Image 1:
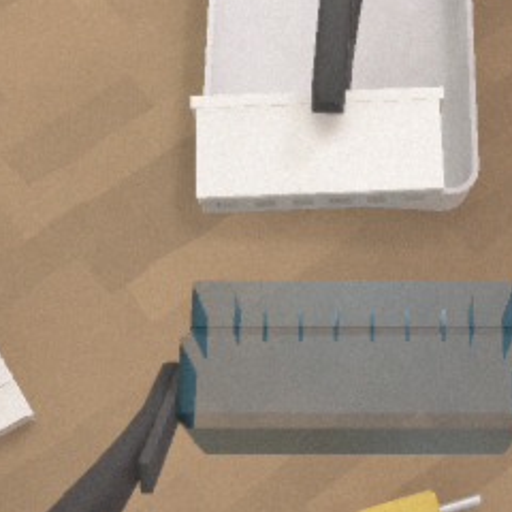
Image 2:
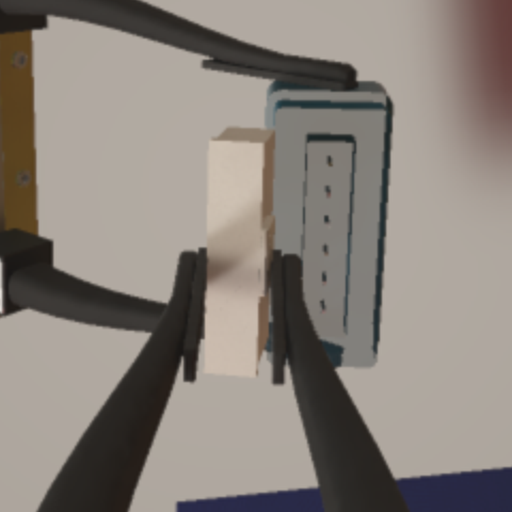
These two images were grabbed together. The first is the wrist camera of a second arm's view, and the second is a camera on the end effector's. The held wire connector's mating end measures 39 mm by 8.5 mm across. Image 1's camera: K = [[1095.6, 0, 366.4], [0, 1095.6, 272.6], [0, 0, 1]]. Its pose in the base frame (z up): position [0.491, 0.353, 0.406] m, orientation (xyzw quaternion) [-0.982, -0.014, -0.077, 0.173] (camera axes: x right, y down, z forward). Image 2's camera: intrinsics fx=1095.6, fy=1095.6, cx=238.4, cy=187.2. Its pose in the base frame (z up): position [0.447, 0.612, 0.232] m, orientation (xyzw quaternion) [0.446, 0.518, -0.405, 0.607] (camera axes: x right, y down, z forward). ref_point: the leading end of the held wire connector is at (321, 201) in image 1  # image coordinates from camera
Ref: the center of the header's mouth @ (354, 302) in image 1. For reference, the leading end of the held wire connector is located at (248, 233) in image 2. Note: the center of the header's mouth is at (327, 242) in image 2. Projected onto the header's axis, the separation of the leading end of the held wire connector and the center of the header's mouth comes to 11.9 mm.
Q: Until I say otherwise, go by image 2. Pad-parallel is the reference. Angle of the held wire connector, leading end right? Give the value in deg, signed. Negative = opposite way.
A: +8
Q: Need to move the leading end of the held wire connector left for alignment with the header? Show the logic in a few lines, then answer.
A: Leading end at (248, 233), header at (327, 242)
Gap along the axis ≈ 11.9 mm
Pushed straight in, it lands at (249, 214)
Its miss has a component of 75.8 px left
Scale that way ≈ 5.22 px/mm
Offset = 75.8 / 5.22 = 14.5 mm
Final answer: no
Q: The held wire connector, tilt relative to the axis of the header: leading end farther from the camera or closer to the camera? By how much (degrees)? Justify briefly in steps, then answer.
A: Leading end at (248, 233)
10 mm back along its center line: (239, 249)
If it were straight, that would be at (247, 252)
The difference has a component of 3.1 px closer to the camera
At about 5.5 px/mm, that's 3.1 / 5.5 = 0.6 mm
Its rear end leans asin(0.6 / 10) = 3° that way, so its leading end points farther from the camera
Final answer: farther, 3°
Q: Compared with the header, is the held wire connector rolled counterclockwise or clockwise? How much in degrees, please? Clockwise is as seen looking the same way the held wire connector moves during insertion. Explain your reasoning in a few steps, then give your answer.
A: Across its leading end, its midline runs from (225, 232) to (271, 235)
Matched to the header, that would run from (225, 232) to (271, 235)
So it's rolled about 0°
Final answer: 0°
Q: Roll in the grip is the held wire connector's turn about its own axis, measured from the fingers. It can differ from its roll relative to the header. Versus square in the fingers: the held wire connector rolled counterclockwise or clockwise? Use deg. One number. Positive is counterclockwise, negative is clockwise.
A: 0
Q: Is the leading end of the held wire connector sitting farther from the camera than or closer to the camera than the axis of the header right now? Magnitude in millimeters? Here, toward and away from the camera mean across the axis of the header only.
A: closer, 6.7 mm
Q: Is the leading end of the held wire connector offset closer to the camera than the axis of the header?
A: yes
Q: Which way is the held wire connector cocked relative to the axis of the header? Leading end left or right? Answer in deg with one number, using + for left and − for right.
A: -8
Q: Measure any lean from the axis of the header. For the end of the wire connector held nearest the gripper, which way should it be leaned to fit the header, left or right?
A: right
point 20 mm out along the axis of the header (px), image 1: (354, 195)
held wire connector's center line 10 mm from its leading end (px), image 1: (319, 142)
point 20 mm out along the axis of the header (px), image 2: (333, 278)
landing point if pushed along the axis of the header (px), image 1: (320, 270)
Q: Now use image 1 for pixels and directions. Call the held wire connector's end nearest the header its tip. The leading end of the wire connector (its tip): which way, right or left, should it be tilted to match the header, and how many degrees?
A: Left, 3°
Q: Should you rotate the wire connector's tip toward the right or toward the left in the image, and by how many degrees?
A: Toward the left, 3°
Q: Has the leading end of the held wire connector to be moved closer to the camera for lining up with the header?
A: no
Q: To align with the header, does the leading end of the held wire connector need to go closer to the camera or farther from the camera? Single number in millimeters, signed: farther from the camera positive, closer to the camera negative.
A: +15.0
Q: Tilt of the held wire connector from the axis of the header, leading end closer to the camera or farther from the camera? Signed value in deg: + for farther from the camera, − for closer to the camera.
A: +8
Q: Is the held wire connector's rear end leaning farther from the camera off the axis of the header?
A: no
